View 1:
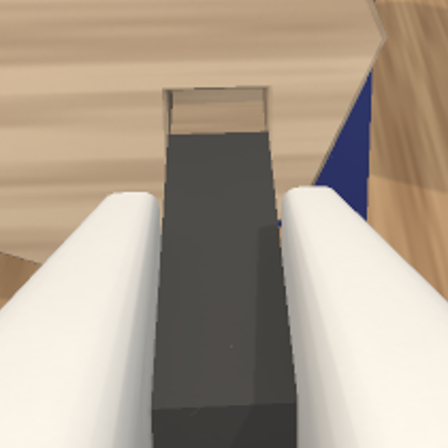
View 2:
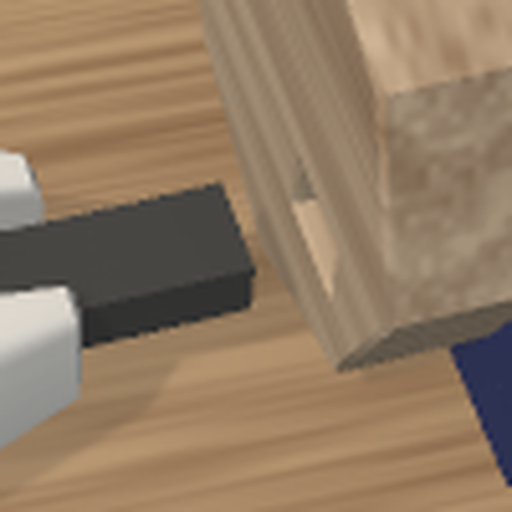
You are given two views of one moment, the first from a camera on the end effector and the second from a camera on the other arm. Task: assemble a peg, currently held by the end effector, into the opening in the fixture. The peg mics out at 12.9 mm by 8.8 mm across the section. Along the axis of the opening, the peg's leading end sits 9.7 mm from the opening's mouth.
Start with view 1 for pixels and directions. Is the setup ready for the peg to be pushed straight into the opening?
Yes. It's lined up and straight, so slide it straight in.
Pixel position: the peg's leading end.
(218, 162)
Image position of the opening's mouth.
(218, 122)
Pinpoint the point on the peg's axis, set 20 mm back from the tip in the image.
(221, 261)
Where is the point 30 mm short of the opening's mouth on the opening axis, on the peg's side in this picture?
(219, 262)
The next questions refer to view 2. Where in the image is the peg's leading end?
(236, 245)
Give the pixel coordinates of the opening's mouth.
(313, 226)
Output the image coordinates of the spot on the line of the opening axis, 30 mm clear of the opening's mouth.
(71, 281)
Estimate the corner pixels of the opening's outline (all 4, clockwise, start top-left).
(298, 157), (335, 249), (328, 294), (292, 204)
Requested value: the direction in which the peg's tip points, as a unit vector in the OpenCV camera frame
[0.95, -0.19, 0.23]
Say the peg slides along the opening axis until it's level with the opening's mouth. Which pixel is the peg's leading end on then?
(313, 227)
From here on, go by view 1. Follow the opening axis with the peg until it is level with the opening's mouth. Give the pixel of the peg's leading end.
(218, 124)
